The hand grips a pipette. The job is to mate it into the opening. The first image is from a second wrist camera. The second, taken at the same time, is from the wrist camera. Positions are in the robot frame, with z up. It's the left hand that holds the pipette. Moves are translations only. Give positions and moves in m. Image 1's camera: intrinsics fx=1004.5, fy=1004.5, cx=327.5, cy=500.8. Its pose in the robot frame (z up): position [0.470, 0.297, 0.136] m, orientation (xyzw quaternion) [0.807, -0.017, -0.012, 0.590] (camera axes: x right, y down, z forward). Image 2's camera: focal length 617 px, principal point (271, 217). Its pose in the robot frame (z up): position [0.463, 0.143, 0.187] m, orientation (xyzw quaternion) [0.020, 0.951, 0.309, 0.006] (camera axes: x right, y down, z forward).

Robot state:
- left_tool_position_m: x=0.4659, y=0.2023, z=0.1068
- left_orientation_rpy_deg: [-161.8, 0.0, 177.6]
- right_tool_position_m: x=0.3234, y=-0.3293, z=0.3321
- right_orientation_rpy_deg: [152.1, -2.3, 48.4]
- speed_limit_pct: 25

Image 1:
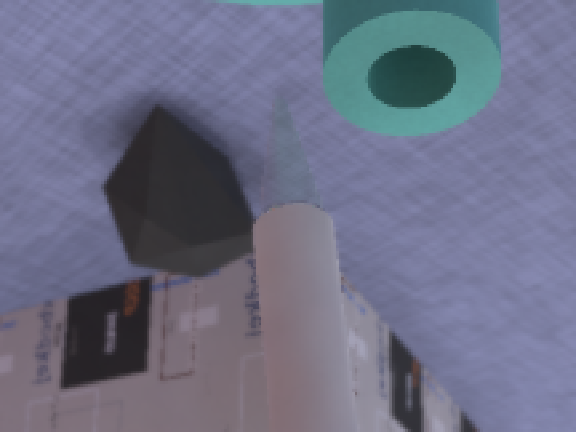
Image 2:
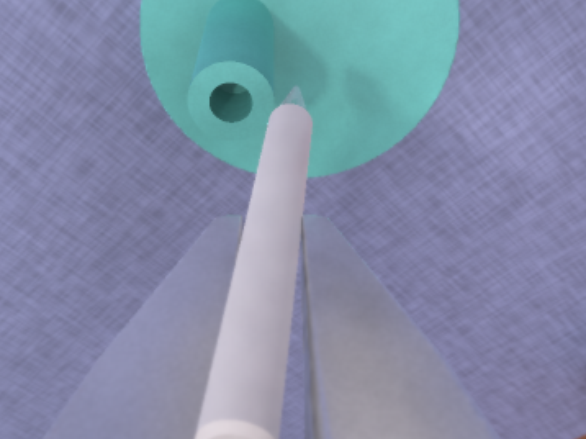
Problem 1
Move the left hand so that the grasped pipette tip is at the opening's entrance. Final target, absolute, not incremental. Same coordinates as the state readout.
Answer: x=0.4810, y=0.2052, z=0.1066
